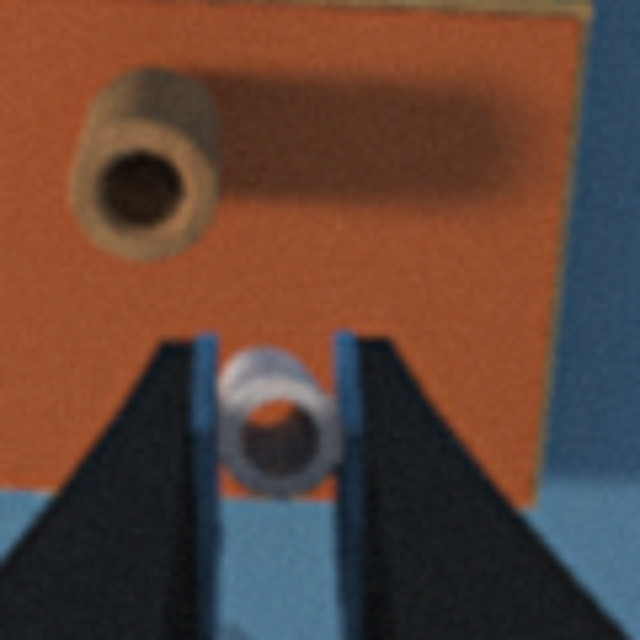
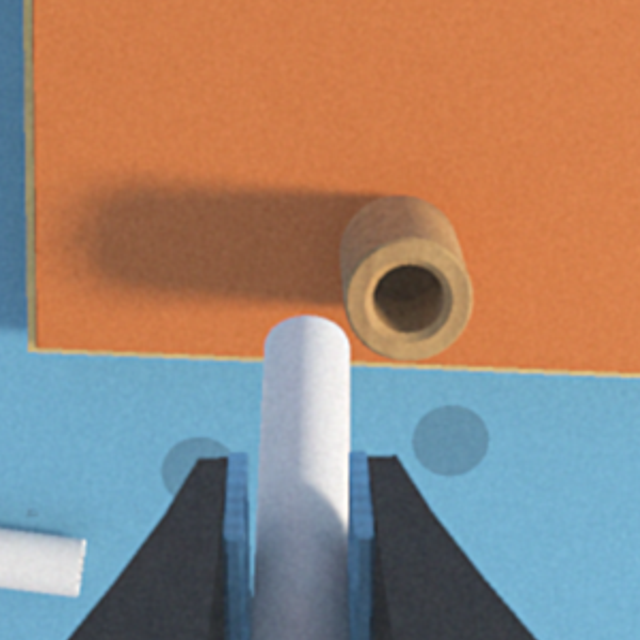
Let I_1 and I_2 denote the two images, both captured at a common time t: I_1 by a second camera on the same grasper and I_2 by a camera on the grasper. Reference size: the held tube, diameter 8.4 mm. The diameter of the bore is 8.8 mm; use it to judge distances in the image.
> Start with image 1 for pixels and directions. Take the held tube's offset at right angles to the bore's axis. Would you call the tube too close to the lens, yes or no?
No
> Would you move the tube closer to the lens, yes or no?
Yes
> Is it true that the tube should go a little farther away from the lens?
No
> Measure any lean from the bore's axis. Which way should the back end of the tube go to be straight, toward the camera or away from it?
Away from the camera, by 22°.
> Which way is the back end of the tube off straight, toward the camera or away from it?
Toward the camera, by 22°.
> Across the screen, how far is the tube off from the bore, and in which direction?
13 mm to the right
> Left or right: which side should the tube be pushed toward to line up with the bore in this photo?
left
